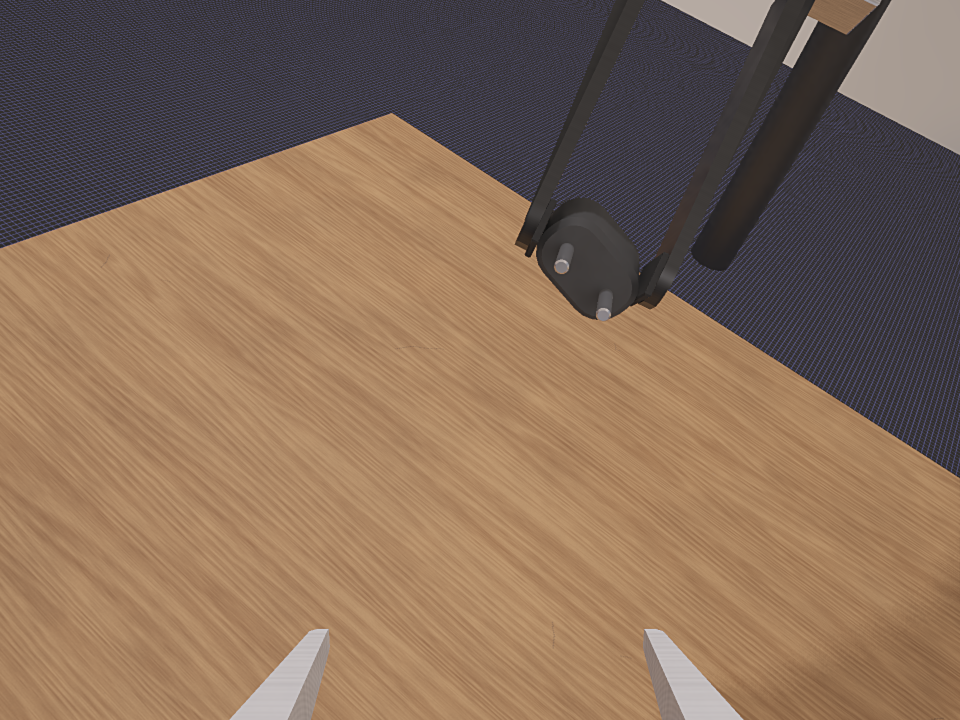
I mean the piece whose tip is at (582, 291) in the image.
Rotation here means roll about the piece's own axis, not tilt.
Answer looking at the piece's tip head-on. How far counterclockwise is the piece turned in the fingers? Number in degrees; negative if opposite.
-24
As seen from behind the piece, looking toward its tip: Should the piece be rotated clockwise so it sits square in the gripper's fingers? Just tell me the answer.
Yes
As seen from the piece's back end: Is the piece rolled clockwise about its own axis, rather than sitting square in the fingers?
No
